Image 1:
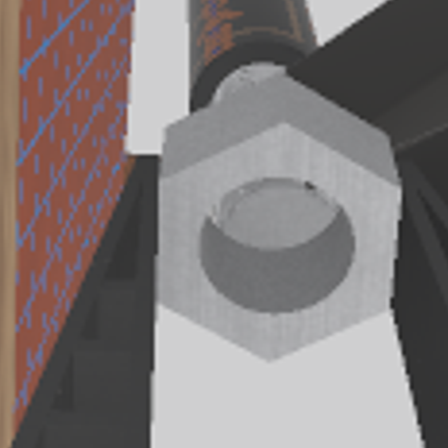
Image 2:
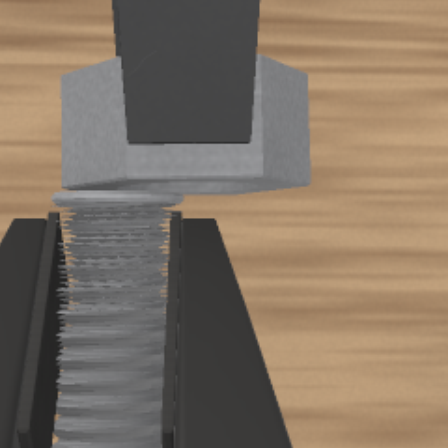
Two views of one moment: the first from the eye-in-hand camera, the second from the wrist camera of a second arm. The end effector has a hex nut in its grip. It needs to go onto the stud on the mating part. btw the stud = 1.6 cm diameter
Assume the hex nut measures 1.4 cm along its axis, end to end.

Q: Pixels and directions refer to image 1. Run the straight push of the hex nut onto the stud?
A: No. Tilt the hex nut's rear end 2° to the right, pivoting on its leading end. Move the hex nut 8.4 mm away from the viewer. Then slide it straight on.
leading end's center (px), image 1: [272, 186]
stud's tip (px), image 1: [281, 245]
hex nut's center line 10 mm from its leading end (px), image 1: [275, 230]
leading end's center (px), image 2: [187, 187]
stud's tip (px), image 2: [117, 193]
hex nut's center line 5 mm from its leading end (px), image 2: [186, 145]
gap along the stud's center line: 0.7 mm
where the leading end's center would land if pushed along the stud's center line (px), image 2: [187, 193]
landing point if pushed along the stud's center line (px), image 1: [272, 183]
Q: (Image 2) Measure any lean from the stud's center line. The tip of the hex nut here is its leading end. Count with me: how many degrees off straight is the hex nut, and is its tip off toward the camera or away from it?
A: 2 degrees, toward the camera.
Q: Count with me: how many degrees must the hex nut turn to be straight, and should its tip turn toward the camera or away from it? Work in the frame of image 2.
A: 2 degrees, away from the camera.
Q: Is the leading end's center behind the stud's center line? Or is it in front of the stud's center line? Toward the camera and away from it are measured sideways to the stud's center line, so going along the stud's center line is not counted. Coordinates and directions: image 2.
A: behind
